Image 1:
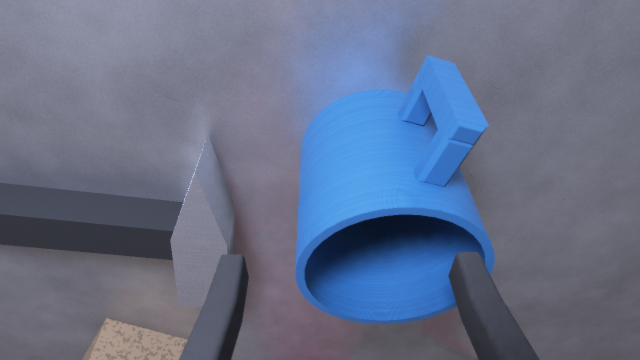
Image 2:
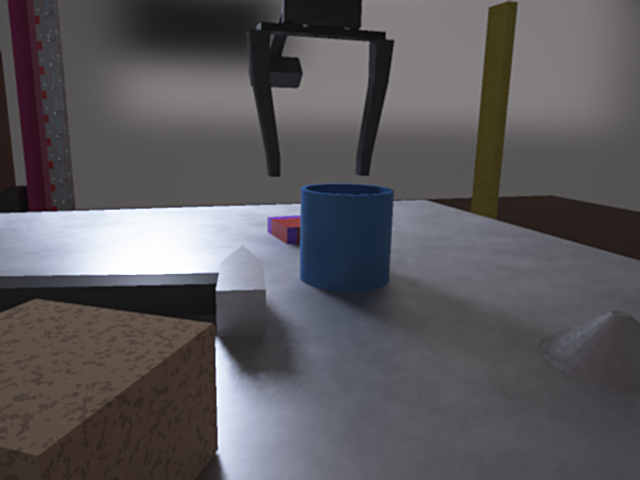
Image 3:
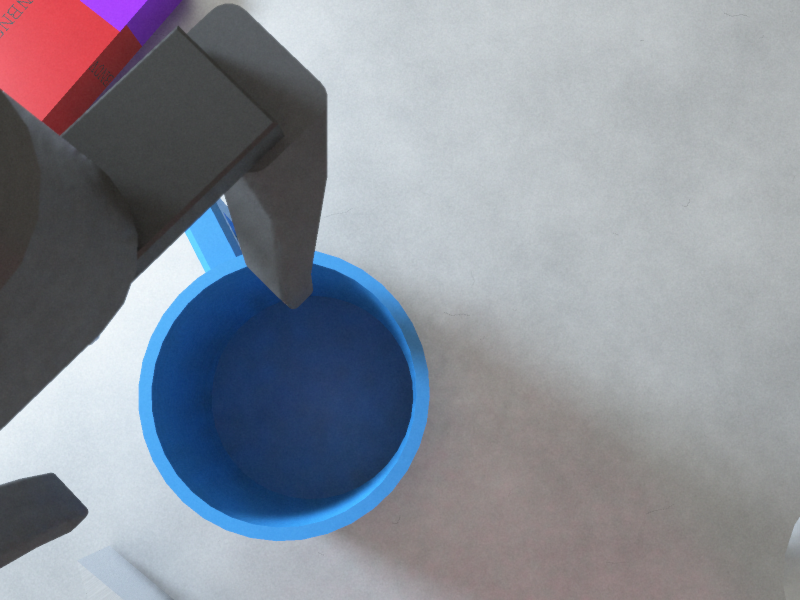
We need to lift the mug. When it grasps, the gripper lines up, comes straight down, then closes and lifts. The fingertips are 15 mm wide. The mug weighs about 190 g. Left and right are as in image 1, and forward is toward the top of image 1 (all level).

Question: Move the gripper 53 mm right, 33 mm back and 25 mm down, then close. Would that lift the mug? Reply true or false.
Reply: true

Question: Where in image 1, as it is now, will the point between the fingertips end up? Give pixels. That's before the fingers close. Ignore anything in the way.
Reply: (461, 262)

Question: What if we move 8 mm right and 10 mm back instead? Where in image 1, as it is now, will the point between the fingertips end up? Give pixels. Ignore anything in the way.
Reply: (370, 282)

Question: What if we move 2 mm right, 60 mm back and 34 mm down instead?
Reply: (343, 281)

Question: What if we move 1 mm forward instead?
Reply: (349, 264)

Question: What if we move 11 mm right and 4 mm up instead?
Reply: (382, 276)

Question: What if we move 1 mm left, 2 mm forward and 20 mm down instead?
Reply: (342, 218)

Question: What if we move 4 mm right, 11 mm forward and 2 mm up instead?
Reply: (363, 249)

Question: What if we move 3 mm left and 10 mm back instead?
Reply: (338, 283)

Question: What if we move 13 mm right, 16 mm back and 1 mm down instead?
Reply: (380, 290)
